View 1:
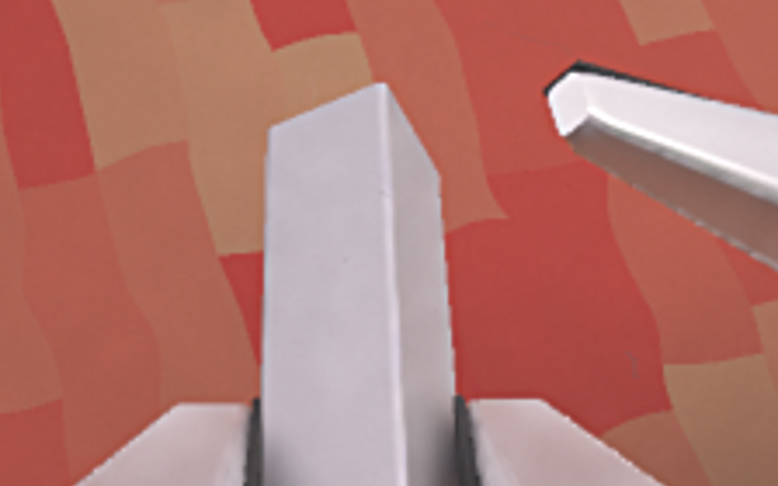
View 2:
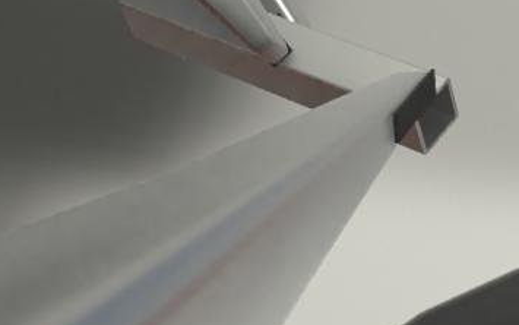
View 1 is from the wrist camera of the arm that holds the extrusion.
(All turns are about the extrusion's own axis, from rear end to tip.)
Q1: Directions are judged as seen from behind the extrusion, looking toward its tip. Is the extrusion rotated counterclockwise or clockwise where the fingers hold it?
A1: counterclockwise

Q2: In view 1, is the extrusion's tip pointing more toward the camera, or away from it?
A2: away

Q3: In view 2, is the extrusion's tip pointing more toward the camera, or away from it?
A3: toward
